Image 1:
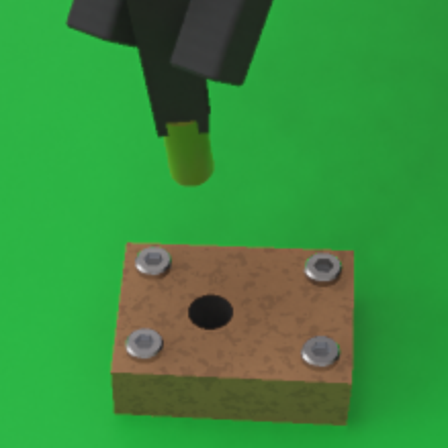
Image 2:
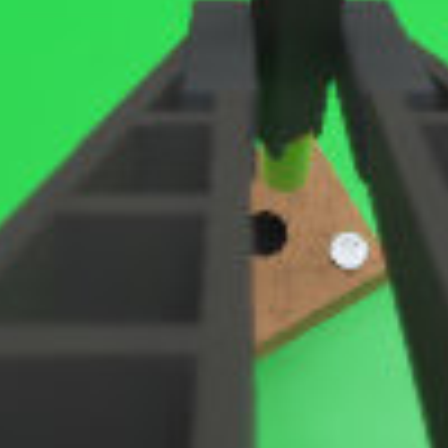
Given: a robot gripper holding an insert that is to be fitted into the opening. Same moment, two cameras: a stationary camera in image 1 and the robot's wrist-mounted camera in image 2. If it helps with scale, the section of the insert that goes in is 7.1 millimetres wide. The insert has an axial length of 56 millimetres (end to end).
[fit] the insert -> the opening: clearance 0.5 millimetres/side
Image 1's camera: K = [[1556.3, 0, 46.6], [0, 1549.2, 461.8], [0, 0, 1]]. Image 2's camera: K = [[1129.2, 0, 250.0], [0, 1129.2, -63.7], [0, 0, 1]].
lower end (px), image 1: [192, 170]
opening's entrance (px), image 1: [210, 312]
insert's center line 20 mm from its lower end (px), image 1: [177, 85]
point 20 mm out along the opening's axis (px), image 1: [211, 237]
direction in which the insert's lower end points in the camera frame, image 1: [0.19, 0.48, 0.85]
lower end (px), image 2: [284, 171]
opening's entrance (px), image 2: [264, 233]
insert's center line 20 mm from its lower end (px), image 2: [289, 104]
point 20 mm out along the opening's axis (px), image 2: [260, 197]
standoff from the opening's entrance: 33.3 mm
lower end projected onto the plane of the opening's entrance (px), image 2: [287, 236]
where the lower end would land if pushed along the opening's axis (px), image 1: [193, 300]
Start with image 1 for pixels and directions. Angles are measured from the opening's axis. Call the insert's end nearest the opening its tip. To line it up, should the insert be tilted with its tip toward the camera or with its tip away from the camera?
Tilt it 4° with its tip toward the camera.
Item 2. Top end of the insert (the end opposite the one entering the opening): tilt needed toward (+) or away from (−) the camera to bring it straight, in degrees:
-4°
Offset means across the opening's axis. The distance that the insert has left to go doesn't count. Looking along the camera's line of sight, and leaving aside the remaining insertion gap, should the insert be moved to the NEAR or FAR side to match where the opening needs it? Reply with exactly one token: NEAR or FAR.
NEAR
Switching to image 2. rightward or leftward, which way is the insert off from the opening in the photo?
rightward
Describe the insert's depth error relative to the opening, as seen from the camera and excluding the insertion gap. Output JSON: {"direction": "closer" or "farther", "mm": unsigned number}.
{"direction": "closer", "mm": 0.8}
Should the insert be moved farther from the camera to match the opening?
Yes
